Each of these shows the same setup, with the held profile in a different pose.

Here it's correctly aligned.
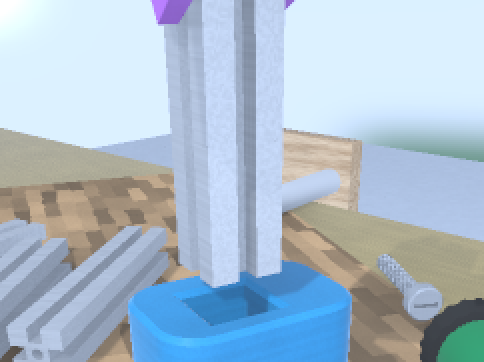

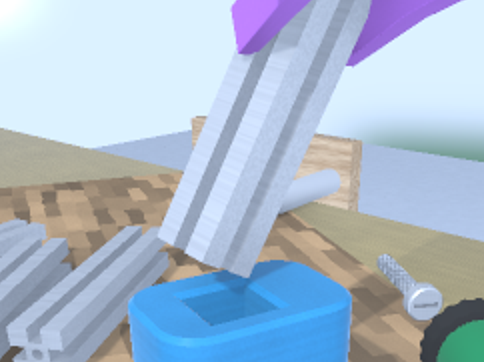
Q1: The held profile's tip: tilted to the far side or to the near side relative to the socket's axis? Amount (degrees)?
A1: near side, 15°
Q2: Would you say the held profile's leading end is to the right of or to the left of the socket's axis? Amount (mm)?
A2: left, 7 mm
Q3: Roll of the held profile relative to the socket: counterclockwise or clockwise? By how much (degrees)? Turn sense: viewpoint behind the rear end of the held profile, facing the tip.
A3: counterclockwise, 14°
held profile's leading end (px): x=203, y=257

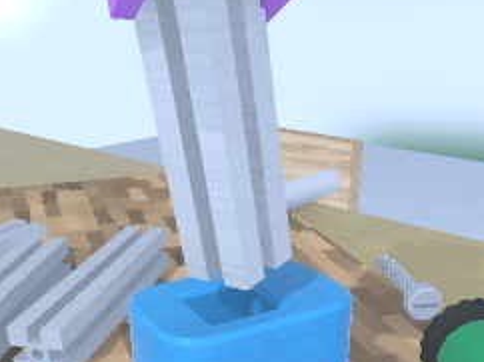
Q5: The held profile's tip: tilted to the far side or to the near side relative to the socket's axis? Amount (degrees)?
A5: far side, 5°
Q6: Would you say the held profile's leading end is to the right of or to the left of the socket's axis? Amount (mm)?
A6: right, 3 mm
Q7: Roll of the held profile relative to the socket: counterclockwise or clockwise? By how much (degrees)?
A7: counterclockwise, 23°
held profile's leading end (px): x=240, y=266

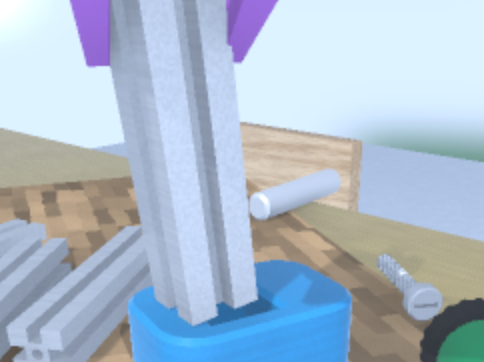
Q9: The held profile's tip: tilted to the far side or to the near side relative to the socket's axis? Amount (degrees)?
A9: far side, 3°
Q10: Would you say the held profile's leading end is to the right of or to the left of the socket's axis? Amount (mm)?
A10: left, 7 mm
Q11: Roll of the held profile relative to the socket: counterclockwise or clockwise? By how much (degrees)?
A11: counterclockwise, 5°
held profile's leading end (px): x=206, y=299

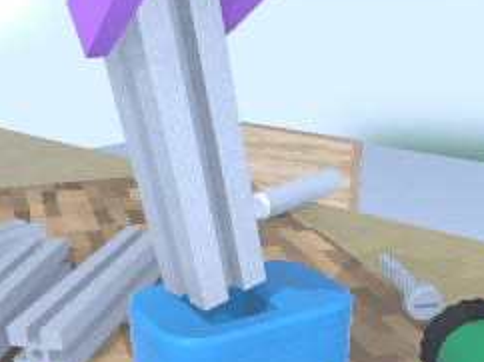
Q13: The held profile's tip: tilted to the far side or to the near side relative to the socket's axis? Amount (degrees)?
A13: far side, 5°
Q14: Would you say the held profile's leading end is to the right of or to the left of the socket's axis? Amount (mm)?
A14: left, 4 mm
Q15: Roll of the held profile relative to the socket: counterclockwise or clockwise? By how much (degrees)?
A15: counterclockwise, 8°
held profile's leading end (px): x=214, y=284
